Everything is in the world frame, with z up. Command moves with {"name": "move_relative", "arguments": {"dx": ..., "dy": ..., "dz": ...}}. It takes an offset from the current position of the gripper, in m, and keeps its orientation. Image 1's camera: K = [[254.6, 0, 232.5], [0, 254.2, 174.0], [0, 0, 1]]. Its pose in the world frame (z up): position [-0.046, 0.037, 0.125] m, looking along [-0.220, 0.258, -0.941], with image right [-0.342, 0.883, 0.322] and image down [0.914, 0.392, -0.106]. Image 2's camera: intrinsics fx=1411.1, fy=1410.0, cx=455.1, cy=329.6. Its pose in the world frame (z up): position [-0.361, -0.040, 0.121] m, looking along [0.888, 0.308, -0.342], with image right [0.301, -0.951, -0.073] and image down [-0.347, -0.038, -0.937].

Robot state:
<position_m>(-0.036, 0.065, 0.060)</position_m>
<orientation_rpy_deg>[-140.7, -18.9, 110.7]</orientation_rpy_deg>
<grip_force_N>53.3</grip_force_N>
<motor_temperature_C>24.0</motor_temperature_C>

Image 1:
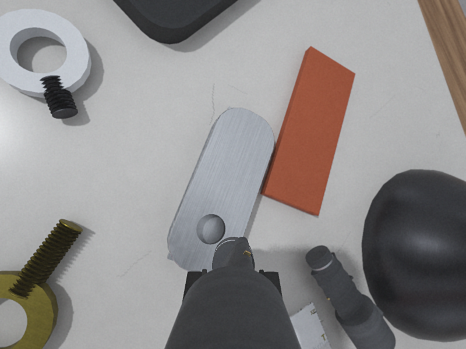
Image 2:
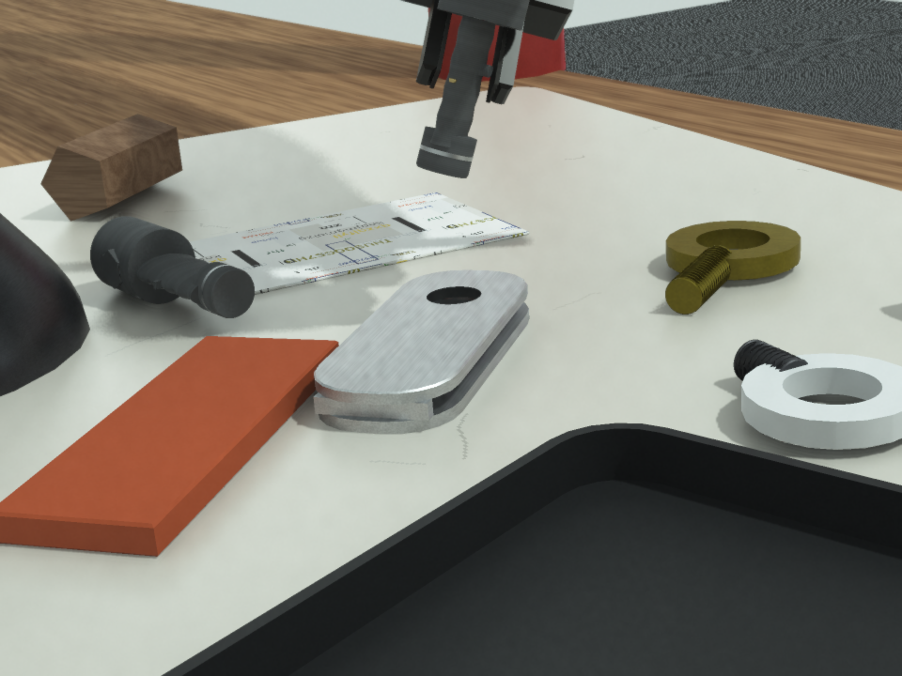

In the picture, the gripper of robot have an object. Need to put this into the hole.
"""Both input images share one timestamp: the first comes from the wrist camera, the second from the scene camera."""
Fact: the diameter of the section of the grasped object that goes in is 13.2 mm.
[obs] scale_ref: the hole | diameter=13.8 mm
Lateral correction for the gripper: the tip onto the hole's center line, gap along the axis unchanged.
{"name": "move_relative", "arguments": {"dx": -0.006, "dy": -0.003, "dz": 0.000}}
